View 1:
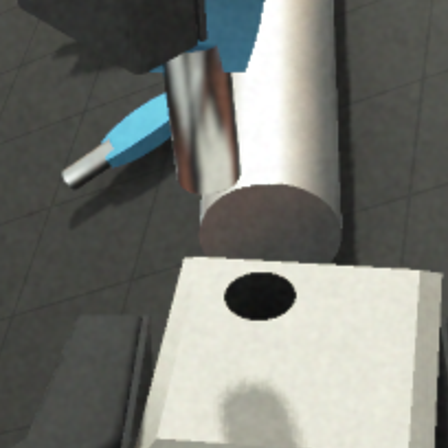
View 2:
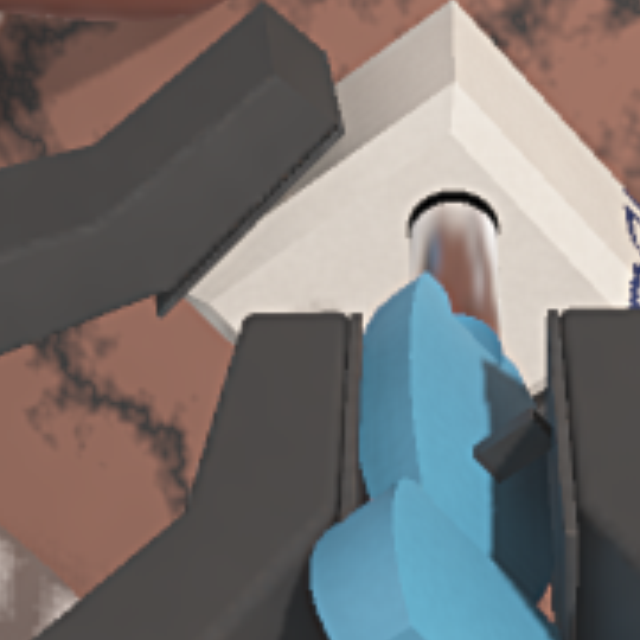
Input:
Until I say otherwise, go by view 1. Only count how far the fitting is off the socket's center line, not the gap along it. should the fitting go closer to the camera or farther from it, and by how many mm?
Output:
closer to the camera, 5 mm

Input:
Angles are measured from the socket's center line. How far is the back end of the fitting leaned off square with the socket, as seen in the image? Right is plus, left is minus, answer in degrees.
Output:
-2°

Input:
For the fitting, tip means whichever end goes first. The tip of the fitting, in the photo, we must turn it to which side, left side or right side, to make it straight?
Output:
left

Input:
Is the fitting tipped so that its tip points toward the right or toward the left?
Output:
Its tip points toward the right.

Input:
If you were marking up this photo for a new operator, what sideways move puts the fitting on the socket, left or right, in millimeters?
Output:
Right, 4 mm

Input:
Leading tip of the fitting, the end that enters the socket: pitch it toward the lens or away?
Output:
Away

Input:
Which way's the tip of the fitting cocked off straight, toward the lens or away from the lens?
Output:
Toward

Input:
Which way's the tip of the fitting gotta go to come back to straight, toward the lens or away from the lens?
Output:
Away
